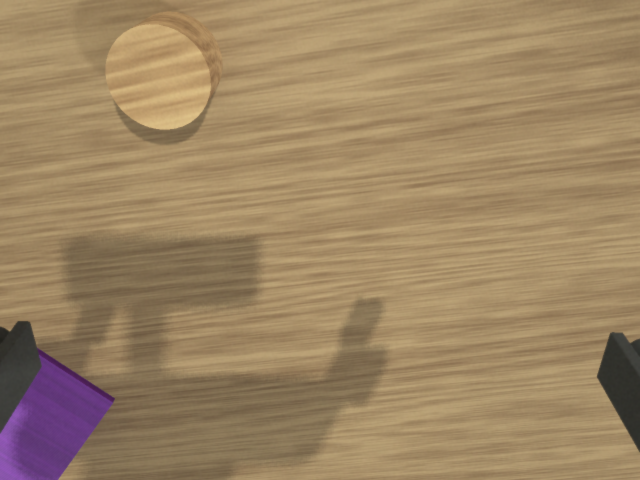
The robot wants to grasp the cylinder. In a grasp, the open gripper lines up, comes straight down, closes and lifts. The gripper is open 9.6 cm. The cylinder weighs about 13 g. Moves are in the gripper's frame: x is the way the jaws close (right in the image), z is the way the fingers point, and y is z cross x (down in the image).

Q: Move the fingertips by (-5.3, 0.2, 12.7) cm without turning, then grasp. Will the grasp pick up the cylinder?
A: No

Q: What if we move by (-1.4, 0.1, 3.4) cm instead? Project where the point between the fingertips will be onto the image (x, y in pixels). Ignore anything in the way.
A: (258, 252)

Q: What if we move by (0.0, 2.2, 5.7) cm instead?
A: (320, 277)

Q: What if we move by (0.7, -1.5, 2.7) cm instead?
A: (358, 201)

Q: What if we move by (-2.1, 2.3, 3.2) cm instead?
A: (229, 336)

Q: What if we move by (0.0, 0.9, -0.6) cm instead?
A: (318, 416)

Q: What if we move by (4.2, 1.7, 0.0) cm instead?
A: (545, 425)

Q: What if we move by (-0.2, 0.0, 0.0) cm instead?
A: (309, 346)
